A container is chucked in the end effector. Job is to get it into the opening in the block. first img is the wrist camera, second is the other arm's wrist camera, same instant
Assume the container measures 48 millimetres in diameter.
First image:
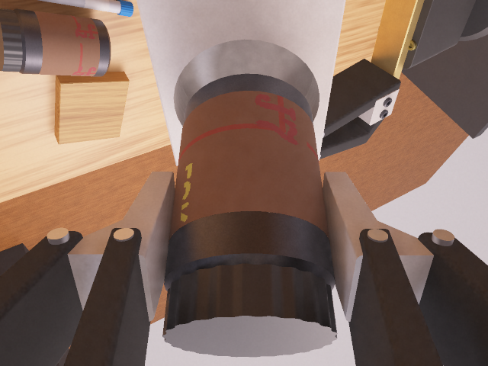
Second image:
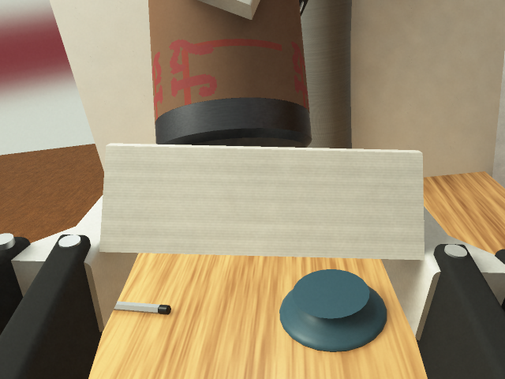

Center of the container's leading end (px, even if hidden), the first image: [247, 120]
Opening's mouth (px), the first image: [246, 106]
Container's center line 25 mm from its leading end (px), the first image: [248, 174]
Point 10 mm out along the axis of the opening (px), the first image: [246, 124]
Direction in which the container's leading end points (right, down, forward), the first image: [0.00, -0.82, 0.57]
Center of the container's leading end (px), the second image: [235, 154]
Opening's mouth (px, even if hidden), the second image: [247, 166]
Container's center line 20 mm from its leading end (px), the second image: [230, 92]
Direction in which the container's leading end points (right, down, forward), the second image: [0.08, 0.99, -0.10]
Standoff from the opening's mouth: 3.6 mm
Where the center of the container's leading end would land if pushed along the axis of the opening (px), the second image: [235, 165]
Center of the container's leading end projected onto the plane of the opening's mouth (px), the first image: [247, 114]
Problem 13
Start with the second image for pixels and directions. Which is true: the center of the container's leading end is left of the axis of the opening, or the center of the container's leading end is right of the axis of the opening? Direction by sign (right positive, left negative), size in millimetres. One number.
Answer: -3.8
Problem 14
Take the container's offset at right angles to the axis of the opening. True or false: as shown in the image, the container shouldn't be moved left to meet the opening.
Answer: True
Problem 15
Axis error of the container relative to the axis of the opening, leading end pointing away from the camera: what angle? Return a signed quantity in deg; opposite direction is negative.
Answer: 0
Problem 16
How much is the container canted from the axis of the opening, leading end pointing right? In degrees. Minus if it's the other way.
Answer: 6
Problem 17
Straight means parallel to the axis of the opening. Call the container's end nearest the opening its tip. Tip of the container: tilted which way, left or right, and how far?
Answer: 6° to the right
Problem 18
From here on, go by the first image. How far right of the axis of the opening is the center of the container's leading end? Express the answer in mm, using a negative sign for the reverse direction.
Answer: 0.5
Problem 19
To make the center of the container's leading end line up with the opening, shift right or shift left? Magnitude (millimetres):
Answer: 0.5 mm left
